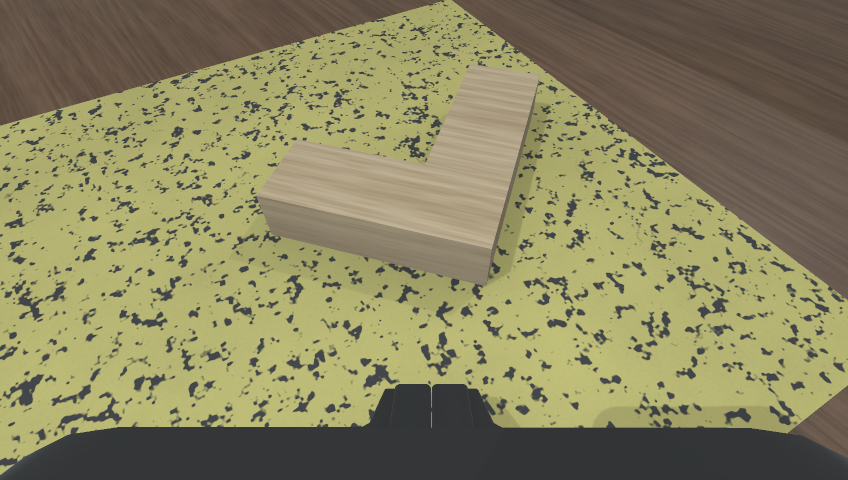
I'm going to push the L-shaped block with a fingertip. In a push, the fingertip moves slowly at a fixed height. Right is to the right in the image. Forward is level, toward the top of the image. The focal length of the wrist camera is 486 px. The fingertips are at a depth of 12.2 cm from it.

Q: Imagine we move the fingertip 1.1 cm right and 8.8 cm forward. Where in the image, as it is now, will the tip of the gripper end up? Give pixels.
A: (459, 168)

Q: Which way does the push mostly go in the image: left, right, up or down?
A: up

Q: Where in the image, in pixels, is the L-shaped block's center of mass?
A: (434, 173)

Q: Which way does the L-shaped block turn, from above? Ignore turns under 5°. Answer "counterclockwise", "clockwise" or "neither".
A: counterclockwise

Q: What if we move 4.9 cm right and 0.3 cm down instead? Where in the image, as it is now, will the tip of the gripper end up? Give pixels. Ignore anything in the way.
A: (625, 412)
